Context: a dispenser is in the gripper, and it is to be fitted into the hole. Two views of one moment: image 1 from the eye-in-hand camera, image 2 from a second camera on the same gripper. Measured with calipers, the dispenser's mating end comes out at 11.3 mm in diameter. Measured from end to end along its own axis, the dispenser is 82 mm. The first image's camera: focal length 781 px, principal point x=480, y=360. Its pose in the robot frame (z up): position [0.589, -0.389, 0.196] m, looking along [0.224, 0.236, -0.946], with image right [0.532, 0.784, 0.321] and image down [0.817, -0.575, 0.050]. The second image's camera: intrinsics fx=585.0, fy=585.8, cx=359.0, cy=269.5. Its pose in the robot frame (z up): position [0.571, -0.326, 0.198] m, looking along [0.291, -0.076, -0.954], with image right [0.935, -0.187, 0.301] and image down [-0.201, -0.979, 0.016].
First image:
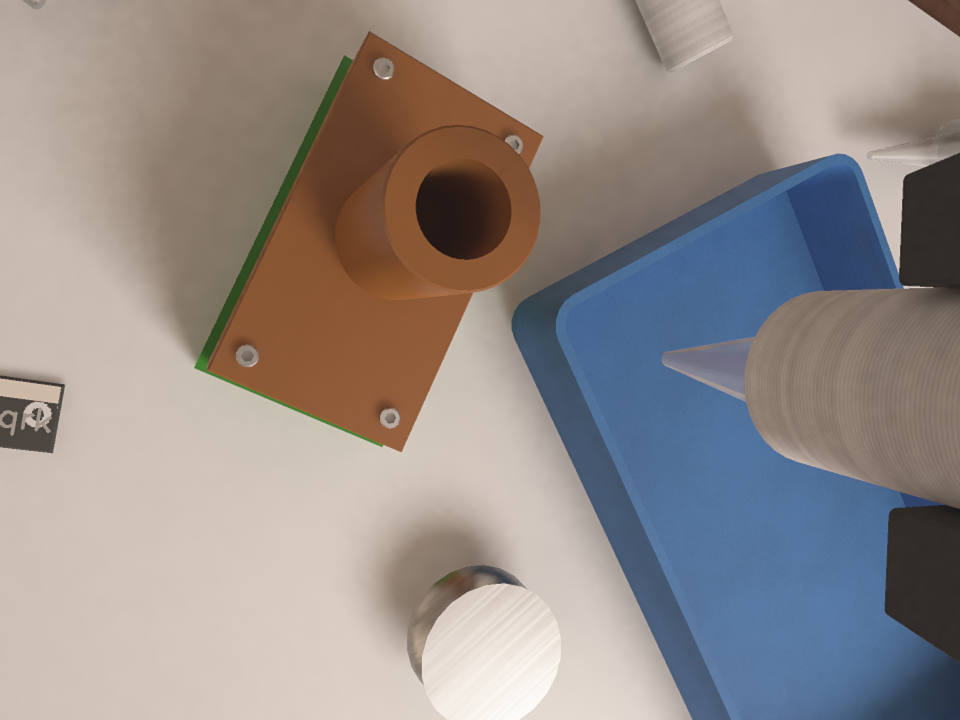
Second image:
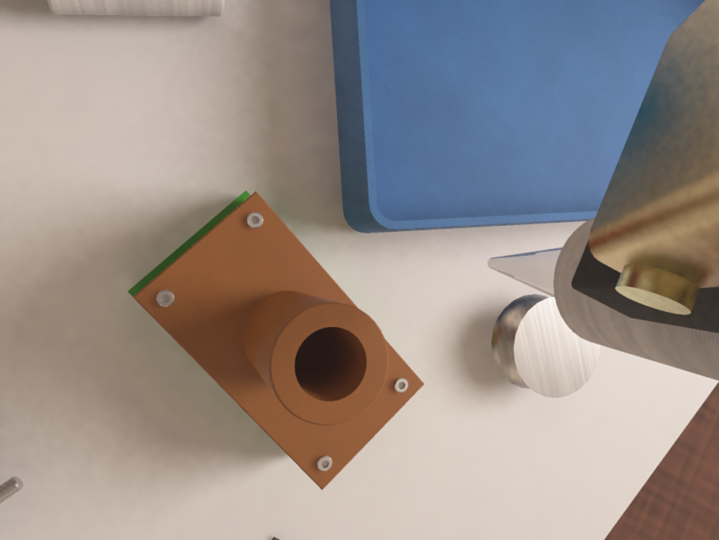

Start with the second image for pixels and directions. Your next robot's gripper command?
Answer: Tilt the dispenser's tail end 4 deg toward the top of the picture, pivoting on its leading end. Move the dispenser 26 mm toward the bottom of the picture and 27 mm nearer to the camera. Then slide it straight in.
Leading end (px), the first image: x=668, y=358
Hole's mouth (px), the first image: x=464, y=209
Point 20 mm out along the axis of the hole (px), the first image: x=515, y=187
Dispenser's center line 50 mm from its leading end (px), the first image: x=941, y=393
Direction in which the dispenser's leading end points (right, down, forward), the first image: [-0.26, -0.06, 0.96]
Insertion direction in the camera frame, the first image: [-0.32, -0.05, 0.95]
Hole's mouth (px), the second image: x=331, y=364
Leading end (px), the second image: x=492, y=263
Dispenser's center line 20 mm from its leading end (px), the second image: x=552, y=271
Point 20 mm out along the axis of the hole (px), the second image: x=362, y=385
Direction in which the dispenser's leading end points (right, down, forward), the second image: [-0.29, -0.08, 0.95]
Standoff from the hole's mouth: 6 mm
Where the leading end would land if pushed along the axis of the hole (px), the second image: x=478, y=263
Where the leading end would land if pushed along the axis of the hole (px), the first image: x=648, y=357
